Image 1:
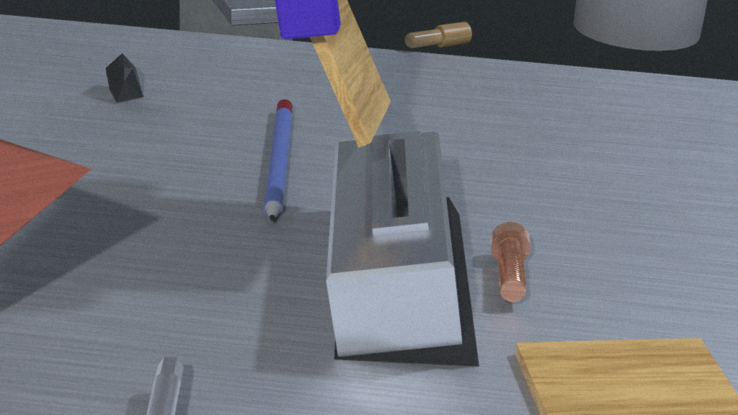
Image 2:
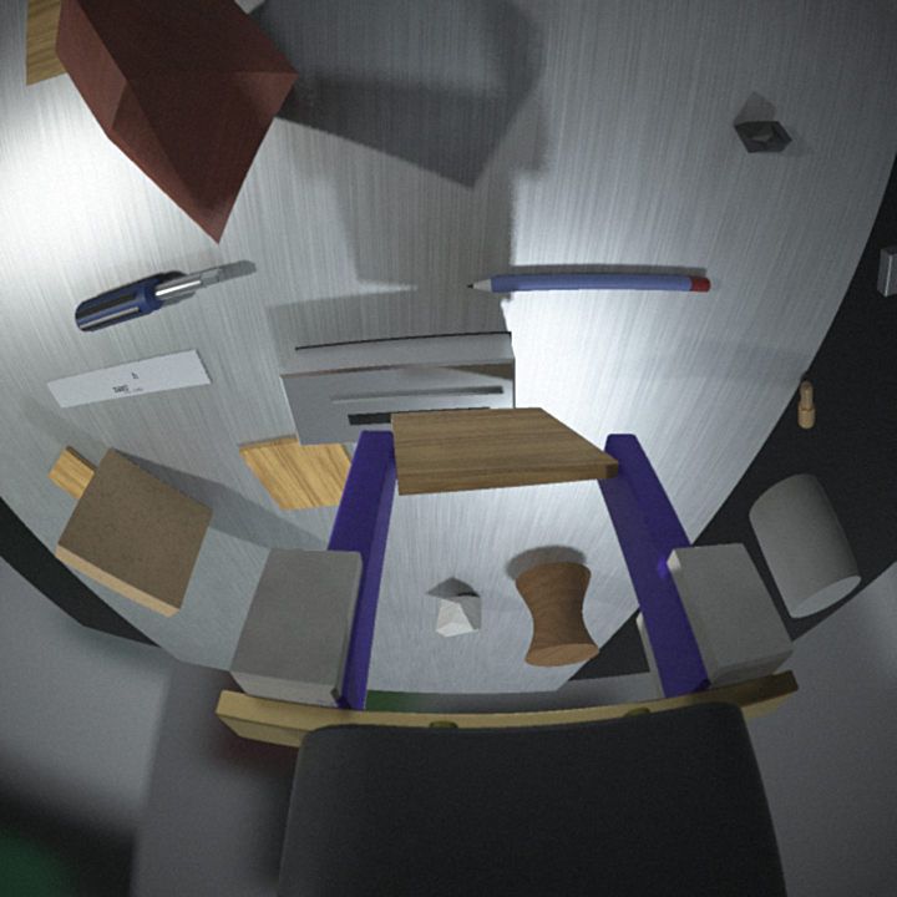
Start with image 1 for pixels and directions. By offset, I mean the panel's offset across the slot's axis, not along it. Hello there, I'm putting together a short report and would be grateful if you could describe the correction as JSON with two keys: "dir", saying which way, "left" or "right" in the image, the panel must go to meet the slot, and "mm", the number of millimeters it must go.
{"dir": "right", "mm": 6}

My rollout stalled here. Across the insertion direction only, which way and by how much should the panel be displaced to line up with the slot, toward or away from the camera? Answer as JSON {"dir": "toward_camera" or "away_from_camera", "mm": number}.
{"dir": "toward_camera", "mm": 24}

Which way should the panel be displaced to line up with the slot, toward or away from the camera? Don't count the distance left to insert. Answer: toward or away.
toward

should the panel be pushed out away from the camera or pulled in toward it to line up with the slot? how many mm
pulled in toward the camera, 24 mm

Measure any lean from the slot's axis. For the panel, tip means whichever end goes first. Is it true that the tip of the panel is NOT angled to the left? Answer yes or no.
yes

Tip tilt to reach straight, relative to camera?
12.1° away from the camera.

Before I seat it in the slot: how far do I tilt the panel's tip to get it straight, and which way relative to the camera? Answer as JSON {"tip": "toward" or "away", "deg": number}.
{"tip": "away", "deg": 12.1}

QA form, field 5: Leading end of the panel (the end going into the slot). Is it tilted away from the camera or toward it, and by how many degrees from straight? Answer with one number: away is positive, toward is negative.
-12.1°
